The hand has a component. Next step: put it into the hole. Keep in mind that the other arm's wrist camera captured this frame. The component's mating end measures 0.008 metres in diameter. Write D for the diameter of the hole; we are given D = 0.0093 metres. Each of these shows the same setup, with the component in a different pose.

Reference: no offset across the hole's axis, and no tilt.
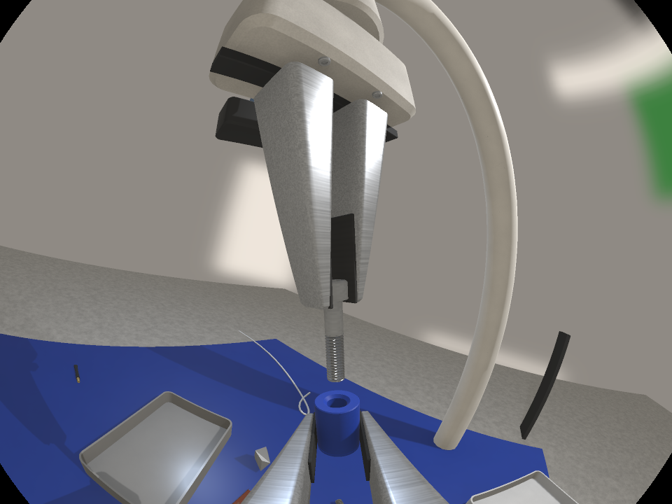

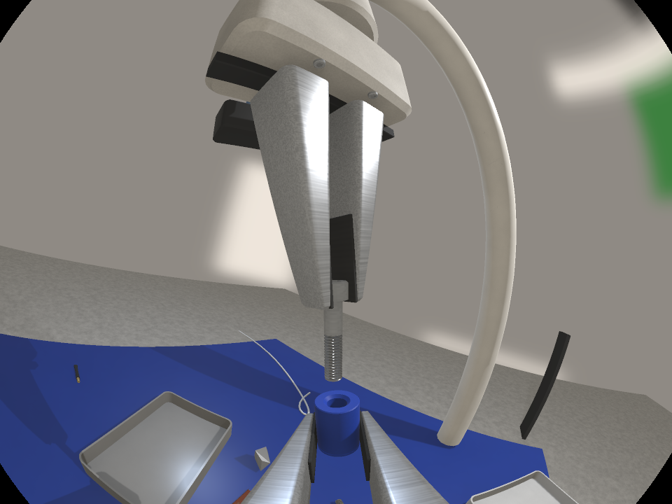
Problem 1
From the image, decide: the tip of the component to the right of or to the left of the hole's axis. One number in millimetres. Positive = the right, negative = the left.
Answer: -1.1

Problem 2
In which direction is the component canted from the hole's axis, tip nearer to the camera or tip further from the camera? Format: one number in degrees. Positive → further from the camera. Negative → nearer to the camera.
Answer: 0

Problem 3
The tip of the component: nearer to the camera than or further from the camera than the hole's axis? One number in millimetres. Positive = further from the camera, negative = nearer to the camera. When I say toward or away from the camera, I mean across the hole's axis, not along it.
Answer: +0.9
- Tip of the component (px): (333, 378)
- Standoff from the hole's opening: 11.8 mm

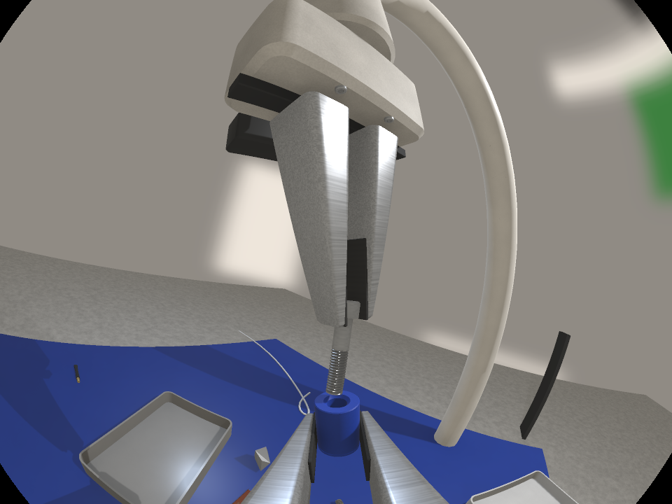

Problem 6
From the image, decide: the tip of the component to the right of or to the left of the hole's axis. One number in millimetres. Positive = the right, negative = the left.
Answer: -1.1

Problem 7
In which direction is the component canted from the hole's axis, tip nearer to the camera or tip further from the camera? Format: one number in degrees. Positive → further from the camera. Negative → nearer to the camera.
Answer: -9

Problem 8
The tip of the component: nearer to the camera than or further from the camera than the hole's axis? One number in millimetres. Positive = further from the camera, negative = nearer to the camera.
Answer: +2.3
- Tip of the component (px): (334, 392)
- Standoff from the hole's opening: 3.3 mm

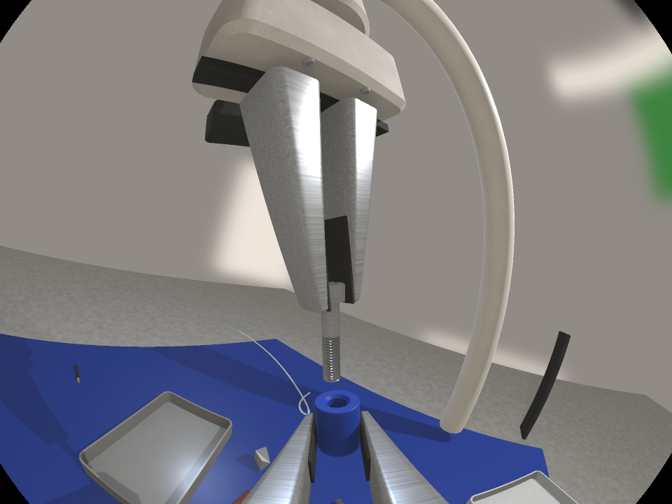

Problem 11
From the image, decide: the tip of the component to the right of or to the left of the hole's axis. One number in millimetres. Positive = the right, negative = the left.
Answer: -1.9

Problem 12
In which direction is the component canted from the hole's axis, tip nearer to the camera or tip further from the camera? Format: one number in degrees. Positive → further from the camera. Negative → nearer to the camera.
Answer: 0

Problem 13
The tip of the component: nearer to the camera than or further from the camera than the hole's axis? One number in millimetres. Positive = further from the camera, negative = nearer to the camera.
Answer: +2.2
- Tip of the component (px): (331, 378)
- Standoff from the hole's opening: 10.8 mm

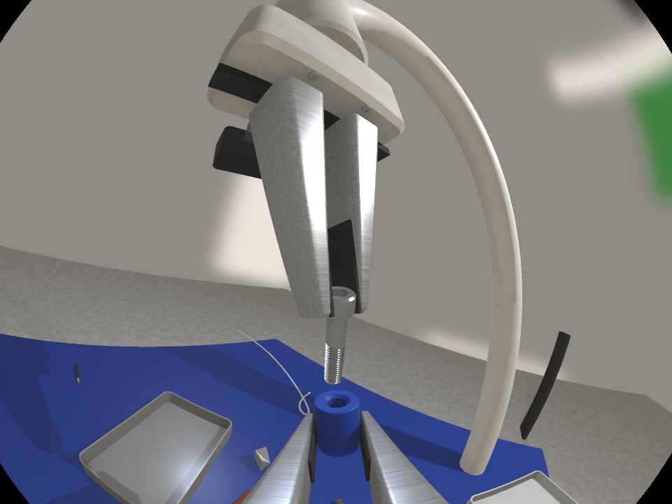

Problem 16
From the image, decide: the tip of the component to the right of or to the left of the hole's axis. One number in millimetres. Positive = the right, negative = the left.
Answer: -1.4

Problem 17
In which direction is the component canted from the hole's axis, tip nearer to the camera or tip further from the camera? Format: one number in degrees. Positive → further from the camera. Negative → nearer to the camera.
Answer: +18

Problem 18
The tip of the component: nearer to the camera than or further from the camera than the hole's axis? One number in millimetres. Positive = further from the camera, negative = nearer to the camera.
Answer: +1.7
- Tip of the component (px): (332, 379)
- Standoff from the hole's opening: 10.9 mm

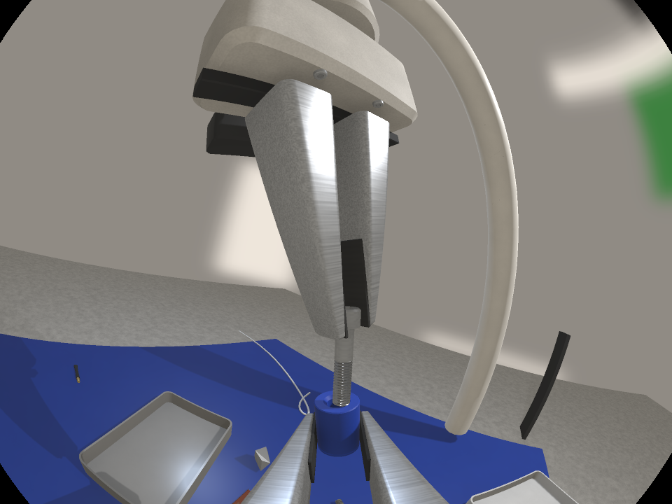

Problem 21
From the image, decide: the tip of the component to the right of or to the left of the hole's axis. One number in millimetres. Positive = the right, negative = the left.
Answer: +1.9

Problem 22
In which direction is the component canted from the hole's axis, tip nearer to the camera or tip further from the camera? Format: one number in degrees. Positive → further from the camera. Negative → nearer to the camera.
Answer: -3

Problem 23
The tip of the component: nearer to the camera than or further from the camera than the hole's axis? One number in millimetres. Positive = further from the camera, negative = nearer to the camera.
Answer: -2.9
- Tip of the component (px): (341, 402)
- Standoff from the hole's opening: 0.8 mm

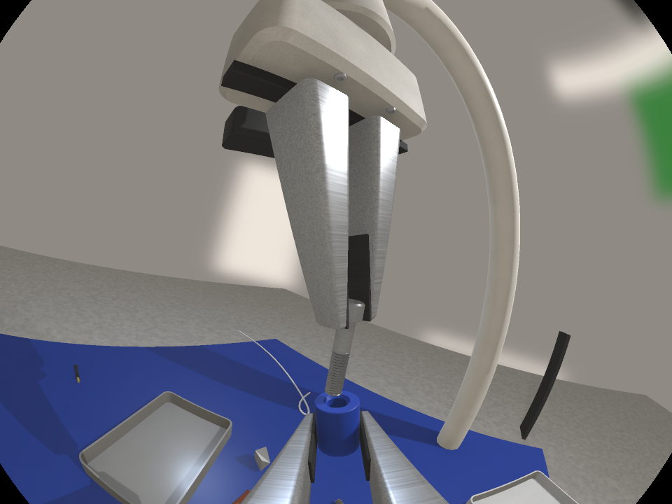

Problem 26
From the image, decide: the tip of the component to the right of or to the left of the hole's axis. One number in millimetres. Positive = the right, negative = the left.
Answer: -1.5

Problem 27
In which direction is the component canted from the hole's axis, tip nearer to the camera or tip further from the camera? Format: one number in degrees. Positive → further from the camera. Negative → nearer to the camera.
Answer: +1

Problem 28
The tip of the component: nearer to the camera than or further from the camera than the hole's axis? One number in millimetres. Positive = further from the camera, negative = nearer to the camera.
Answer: +1.4
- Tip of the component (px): (333, 392)
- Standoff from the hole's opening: 4.1 mm

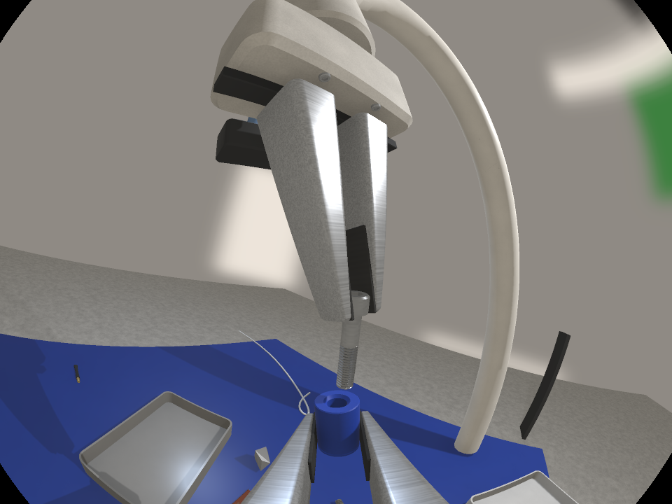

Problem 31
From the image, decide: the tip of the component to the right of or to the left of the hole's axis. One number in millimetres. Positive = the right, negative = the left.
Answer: +3.7

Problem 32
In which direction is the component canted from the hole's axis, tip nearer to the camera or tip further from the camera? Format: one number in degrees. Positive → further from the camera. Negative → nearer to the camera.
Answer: +6

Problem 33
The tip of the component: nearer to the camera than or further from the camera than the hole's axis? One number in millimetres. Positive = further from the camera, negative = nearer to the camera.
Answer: +2.5
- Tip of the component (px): (344, 385)
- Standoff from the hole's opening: 7.1 mm
